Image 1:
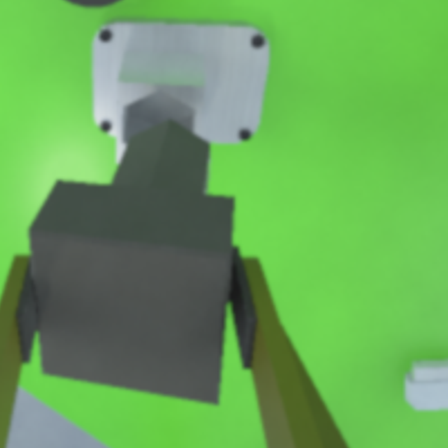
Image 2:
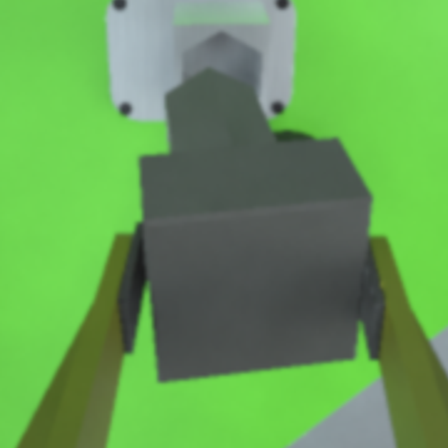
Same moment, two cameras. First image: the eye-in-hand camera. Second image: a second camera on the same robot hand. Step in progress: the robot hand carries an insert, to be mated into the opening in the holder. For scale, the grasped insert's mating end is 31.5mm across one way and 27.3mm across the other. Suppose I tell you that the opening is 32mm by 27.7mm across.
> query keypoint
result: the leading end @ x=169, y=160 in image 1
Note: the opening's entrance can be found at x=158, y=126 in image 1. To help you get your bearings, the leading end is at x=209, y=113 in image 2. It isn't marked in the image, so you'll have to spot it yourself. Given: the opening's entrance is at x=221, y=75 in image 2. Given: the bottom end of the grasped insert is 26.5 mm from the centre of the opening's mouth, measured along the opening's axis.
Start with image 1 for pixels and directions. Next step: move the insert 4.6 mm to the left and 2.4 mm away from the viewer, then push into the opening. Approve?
No. Tilt the insert's tail end 6° to the right and 5° away from the viewer, pivoting on its leading end. Turn it 2° clockwise, as seen from its tail end. Then make that move, and push it straight in.
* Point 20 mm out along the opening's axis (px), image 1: x=156, y=155
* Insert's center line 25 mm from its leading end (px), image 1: x=159, y=198
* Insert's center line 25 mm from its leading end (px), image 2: x=221, y=156
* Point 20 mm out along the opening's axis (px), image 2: x=223, y=97
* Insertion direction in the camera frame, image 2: [-0.01, -0.39, 0.92]
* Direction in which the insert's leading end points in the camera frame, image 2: [-0.11, -0.46, 0.88]
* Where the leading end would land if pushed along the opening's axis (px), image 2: x=207, y=81
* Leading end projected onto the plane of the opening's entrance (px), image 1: x=171, y=122
